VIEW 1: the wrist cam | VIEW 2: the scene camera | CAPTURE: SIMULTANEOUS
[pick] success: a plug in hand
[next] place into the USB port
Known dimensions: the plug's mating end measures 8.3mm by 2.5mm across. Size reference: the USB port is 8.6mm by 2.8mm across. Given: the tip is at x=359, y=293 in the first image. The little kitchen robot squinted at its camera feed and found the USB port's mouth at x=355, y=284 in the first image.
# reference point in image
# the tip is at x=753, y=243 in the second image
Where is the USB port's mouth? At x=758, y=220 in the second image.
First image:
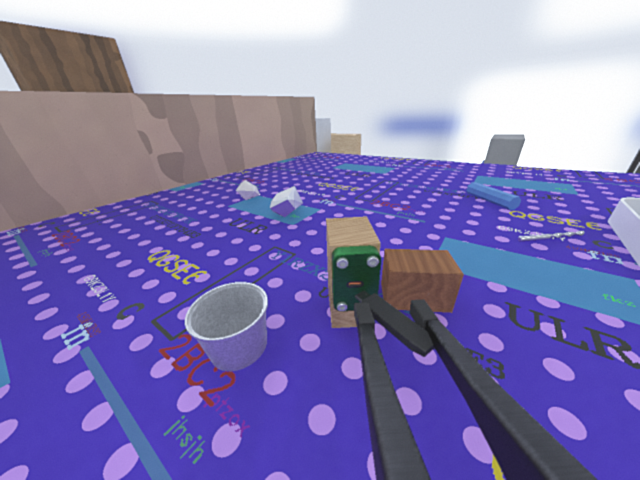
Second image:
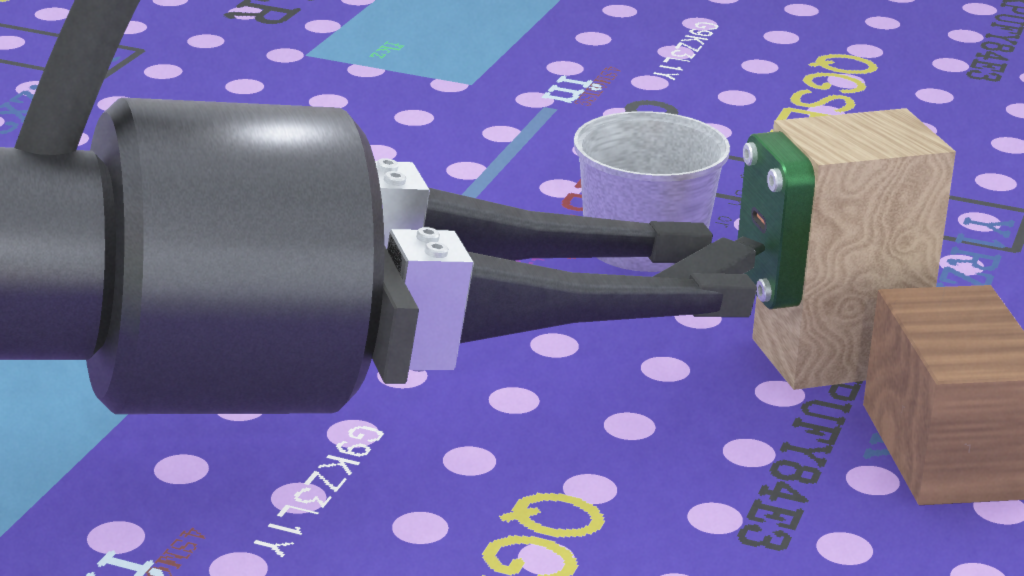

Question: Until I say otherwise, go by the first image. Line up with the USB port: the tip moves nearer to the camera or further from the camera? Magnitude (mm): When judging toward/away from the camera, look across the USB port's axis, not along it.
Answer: 6 mm nearer

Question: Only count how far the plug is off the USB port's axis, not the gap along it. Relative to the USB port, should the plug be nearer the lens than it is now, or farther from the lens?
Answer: Nearer

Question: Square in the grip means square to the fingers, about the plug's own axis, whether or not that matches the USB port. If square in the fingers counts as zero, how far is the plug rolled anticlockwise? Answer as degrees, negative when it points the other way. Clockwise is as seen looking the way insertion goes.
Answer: 0
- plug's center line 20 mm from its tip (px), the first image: x=385, y=313
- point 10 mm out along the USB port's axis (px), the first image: x=357, y=295
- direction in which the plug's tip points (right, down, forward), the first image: [-0.57, -0.38, 0.73]
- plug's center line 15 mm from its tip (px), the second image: x=721, y=262
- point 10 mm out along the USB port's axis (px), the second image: x=725, y=223
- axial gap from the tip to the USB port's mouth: 2 mm
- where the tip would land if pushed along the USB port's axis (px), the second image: x=760, y=242
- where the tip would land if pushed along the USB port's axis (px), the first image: x=359, y=291

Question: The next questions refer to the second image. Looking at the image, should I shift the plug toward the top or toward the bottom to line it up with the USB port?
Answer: Shift it toward the top of the image.

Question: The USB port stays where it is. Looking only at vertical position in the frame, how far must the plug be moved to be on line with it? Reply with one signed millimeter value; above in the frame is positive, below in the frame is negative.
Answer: +6 mm

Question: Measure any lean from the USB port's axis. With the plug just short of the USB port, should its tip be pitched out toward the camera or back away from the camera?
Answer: Out toward the camera
